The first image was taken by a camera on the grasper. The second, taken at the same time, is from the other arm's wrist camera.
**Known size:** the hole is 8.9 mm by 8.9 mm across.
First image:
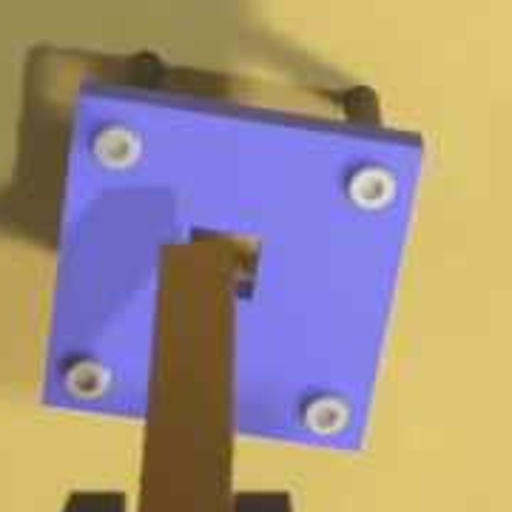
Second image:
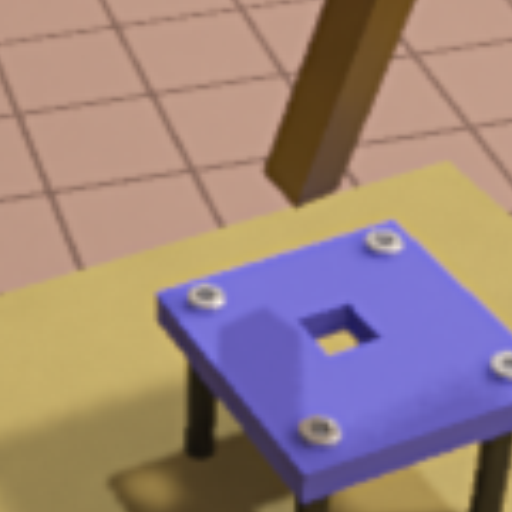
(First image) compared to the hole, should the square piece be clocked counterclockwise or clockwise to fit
clockwise
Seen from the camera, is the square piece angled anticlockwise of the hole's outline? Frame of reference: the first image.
Yes
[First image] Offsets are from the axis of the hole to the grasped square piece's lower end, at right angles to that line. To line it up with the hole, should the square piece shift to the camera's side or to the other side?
the other side
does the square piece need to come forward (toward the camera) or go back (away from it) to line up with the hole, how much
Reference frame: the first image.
back, 9.3 mm
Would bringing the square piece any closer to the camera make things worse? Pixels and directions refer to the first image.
Yes
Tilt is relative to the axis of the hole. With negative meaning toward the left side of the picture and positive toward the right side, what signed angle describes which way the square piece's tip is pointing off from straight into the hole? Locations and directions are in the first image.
-4°
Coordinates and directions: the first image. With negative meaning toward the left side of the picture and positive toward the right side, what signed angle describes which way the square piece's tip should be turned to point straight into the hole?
+4°
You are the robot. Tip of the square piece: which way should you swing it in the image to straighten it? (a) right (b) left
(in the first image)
a
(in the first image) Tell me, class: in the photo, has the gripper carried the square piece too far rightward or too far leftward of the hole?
It has carried it too far leftward.
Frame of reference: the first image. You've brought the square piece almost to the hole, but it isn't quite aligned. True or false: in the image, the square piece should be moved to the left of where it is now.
False
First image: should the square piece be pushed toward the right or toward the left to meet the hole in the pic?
toward the right
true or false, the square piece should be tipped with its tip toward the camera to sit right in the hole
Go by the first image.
false
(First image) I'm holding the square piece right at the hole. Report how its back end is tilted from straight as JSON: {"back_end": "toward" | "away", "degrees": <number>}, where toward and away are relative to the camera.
{"back_end": "away", "degrees": 15}
